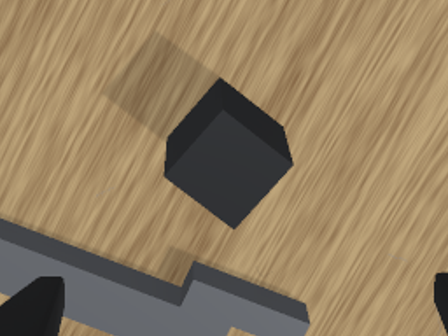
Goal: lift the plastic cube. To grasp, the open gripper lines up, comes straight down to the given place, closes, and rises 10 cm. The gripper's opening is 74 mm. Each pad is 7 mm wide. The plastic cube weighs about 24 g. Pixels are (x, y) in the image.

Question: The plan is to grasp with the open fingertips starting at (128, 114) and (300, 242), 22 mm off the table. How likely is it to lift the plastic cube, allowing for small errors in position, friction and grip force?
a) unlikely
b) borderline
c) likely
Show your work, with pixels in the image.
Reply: Way in: clear.
The fingers overlap it by 8 mm from their tips.
Width at the pads: 29 mm
Once gripped, the pads press on it head-on.
Weight: about 24 g
Center of mass: (226, 150), 8 mm horizontally from the middle of where it's gripped
The pads can hold that.
Answer: c
